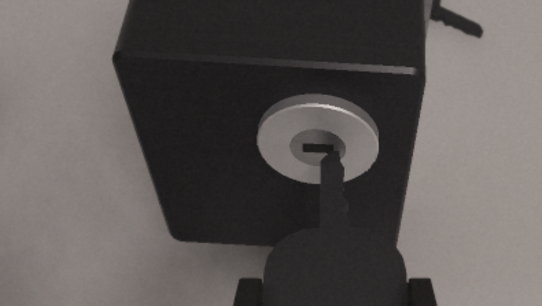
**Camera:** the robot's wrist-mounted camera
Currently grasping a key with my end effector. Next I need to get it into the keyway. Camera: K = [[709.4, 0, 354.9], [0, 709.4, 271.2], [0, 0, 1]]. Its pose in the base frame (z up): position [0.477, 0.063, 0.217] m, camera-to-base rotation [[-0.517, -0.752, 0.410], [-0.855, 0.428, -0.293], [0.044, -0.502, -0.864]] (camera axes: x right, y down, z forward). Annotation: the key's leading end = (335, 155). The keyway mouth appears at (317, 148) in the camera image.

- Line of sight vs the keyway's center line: 50°
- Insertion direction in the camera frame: [0.04, -0.86, 0.50]
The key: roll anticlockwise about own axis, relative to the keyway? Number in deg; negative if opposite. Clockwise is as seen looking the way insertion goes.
1
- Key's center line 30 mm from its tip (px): (335, 265)
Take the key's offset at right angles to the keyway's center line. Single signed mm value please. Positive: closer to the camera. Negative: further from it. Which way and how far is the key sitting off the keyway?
-1.5
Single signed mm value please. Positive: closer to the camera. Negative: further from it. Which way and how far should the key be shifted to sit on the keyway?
1.5
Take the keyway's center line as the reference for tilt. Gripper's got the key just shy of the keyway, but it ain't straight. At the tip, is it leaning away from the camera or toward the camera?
Away
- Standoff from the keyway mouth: 0.3 mm
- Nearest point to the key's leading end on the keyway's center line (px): (317, 149)
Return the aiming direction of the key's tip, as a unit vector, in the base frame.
[0.86, -0.50, -0.08]
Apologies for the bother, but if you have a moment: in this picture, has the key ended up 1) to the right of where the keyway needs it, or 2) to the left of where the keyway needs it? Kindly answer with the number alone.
1
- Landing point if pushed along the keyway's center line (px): (335, 154)
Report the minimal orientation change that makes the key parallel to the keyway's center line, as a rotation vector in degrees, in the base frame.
[-2, -4, -3]
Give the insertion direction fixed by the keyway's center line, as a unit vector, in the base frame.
[0.84, -0.55, 0.00]
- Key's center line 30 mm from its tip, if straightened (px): (327, 271)
